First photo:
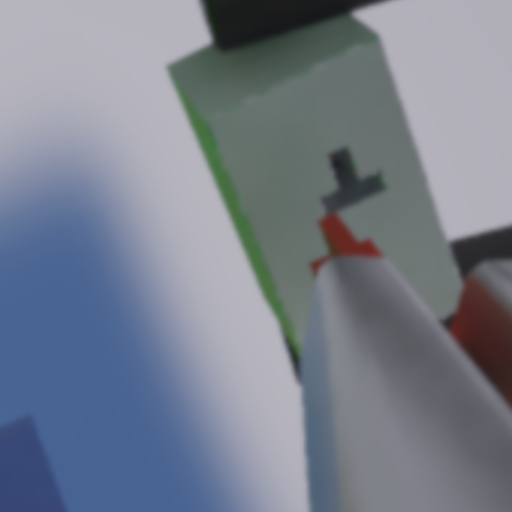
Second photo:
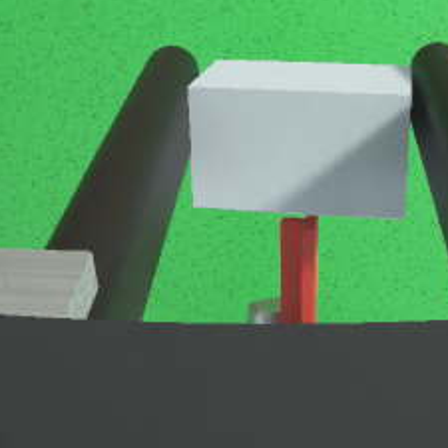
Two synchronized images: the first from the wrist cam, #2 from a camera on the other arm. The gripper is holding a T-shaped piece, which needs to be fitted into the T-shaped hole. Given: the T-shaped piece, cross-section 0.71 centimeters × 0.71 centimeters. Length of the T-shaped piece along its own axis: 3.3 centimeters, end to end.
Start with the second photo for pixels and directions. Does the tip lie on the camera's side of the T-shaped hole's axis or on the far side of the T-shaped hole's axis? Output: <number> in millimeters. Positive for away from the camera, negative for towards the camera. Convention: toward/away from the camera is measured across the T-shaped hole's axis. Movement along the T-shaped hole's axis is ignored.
4.2
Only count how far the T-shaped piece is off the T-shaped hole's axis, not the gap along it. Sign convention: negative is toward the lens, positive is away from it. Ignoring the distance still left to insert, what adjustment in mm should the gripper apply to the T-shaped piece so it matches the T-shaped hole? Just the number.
-4.2
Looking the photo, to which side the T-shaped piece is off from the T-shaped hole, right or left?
Right
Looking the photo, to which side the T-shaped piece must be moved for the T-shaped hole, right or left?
Left
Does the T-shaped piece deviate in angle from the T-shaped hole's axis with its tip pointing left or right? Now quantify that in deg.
0 degrees
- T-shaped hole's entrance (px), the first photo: [347, 177]
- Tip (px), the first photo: [335, 241]
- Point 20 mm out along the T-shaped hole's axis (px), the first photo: [411, 247]
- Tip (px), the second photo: [298, 219]
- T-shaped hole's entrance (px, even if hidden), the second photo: [278, 194]
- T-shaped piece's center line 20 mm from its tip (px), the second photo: [298, 305]
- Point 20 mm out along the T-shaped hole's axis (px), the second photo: [280, 288]
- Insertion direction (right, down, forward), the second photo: [0.00, -0.96, -0.28]
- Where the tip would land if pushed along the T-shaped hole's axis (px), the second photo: [298, 186]
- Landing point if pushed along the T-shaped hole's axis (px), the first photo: [316, 217]
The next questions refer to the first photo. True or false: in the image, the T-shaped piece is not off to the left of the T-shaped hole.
False
